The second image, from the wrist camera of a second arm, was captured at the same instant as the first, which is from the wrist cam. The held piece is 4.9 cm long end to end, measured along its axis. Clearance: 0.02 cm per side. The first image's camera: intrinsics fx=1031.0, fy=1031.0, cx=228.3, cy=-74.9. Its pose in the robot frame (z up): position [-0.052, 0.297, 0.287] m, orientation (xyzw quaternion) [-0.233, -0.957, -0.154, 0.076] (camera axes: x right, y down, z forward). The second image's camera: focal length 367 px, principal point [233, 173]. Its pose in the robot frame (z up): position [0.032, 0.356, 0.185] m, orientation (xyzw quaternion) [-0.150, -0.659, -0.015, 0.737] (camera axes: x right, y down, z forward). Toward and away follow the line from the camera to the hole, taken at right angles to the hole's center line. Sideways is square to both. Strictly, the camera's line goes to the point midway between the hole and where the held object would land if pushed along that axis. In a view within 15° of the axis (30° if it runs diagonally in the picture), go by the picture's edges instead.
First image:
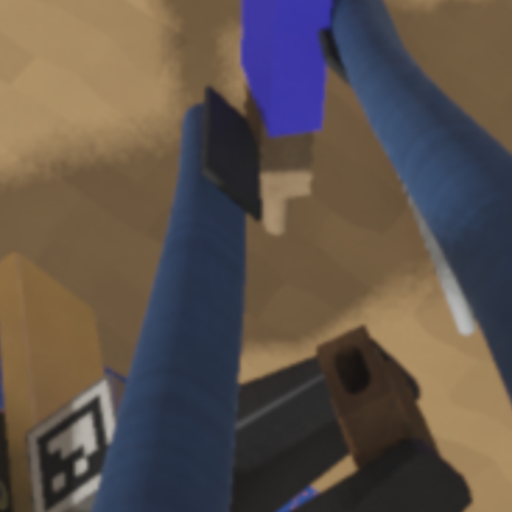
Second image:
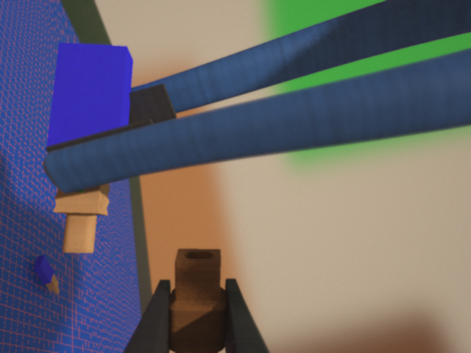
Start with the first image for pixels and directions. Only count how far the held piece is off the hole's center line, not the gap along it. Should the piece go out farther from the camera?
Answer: No
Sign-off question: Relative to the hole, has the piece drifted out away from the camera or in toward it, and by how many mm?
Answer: Out away from the camera, 27.3 mm
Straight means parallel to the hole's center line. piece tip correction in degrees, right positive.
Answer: 23
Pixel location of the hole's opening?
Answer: [352, 368]
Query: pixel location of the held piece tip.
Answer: [273, 218]
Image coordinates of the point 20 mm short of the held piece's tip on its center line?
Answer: [278, 113]
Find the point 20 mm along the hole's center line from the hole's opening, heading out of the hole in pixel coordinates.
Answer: [300, 275]
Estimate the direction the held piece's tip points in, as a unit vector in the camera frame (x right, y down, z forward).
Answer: [-0.01, 0.87, 0.49]
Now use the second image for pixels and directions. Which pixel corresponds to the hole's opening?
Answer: [198, 255]
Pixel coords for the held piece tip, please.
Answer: [77, 252]
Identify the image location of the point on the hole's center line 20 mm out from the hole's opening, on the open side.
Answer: [199, 173]
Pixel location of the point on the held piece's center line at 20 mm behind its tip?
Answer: [86, 165]
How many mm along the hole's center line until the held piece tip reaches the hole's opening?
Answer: 1.6 mm
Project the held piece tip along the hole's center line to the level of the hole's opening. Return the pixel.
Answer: [78, 259]
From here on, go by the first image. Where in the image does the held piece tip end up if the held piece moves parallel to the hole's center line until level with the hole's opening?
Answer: [277, 225]
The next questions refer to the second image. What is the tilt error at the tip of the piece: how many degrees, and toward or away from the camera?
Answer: 22° toward the camera
